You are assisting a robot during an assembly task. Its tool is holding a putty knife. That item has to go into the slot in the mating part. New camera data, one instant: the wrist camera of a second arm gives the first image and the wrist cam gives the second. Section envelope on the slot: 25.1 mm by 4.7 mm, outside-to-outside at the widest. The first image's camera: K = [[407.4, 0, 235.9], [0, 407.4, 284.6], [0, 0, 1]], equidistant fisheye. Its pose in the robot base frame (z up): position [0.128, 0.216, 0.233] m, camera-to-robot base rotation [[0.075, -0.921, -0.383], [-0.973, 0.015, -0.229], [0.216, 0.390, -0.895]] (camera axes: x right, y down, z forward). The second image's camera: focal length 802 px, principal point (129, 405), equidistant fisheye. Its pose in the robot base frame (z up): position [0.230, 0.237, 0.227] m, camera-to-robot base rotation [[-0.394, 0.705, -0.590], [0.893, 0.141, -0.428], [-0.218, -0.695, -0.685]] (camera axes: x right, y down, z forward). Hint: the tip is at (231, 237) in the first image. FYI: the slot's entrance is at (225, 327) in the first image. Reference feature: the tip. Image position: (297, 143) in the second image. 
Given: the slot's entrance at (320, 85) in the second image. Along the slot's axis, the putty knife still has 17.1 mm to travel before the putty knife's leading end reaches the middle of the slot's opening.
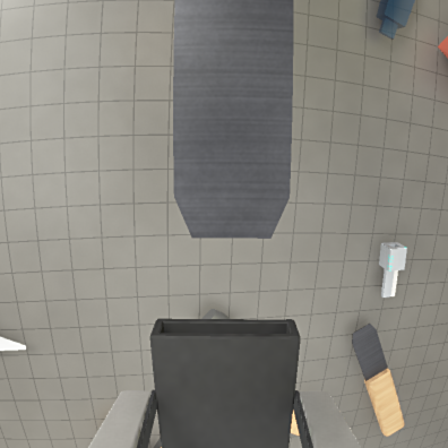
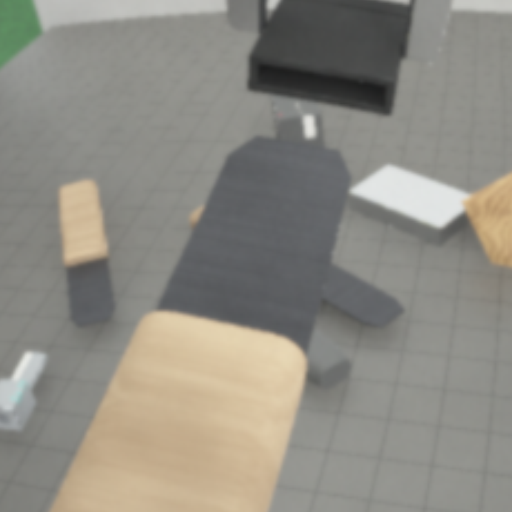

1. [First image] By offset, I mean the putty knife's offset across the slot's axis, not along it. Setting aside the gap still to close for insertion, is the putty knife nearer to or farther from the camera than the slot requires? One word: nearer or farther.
farther
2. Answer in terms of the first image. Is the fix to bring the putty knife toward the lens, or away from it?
Toward the lens, 3 mm.
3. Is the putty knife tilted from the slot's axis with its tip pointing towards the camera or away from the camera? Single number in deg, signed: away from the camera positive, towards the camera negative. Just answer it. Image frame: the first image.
-0.1
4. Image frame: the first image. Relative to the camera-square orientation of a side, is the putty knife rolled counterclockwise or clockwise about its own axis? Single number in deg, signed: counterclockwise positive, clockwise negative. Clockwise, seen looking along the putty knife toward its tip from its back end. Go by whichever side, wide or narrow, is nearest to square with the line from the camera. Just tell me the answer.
0.8
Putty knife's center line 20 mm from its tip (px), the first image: (232, 131)
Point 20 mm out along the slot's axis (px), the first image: (225, 227)
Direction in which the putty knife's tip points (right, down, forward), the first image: [-0.01, 0.94, 0.35]
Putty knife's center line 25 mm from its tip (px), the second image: (268, 226)
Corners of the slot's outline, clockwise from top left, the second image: (257, 64), (386, 86), (383, 107), (256, 85)
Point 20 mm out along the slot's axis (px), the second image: (302, 136)
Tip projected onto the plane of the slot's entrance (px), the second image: (313, 99)
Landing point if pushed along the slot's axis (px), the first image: (230, 319)
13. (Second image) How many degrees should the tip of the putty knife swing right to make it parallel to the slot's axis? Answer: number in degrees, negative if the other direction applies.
0.2
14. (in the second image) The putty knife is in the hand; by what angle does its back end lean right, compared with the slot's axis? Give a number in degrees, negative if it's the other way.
0.2
